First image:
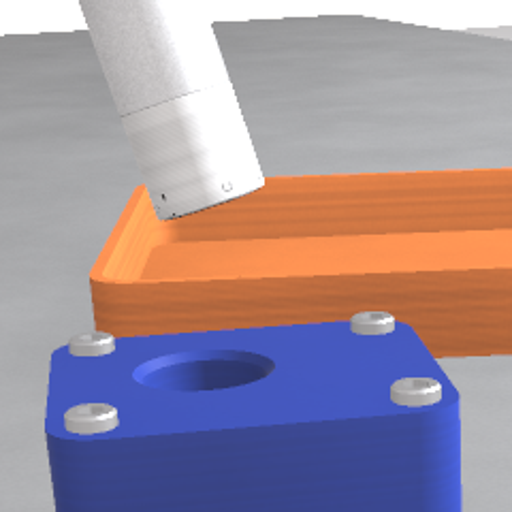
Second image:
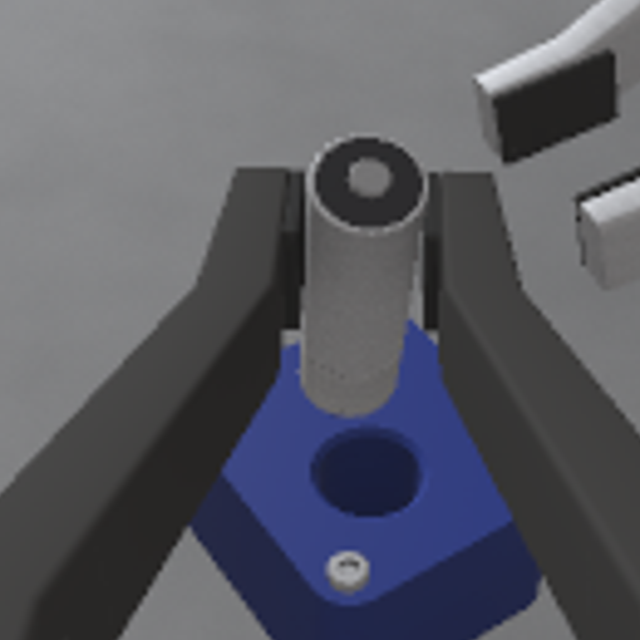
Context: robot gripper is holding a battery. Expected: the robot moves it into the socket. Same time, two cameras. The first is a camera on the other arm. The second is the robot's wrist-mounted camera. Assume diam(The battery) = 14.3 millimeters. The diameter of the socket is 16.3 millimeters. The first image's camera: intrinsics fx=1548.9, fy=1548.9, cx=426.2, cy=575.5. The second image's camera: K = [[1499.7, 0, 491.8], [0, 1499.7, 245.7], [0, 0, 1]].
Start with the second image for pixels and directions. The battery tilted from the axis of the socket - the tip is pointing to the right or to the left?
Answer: Left
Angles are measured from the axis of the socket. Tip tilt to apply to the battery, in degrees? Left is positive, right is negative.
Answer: -2°
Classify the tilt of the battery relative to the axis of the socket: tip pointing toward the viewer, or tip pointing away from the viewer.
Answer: Away
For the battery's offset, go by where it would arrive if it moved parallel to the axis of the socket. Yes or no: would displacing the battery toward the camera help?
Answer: Yes
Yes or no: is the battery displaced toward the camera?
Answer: No
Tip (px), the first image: [212, 203]
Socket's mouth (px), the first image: [204, 369]
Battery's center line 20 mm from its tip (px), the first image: [156, 44]
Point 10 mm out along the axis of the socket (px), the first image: [197, 293]
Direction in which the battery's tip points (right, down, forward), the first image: [0.30, 0.90, 0.32]
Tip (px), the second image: [348, 373]
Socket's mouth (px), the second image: [370, 471]
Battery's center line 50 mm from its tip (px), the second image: [369, 181]
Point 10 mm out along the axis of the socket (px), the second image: [372, 428]
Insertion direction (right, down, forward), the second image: [-0.08, 0.75, 0.66]
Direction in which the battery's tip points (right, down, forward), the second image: [-0.13, 0.52, 0.84]
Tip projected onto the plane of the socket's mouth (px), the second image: [345, 466]
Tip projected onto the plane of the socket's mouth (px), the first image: [225, 362]
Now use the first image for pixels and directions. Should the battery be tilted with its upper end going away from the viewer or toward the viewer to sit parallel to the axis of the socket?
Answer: Toward
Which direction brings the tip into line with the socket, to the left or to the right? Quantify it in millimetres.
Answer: Left, 3 mm
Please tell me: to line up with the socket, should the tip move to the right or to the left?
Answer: Left
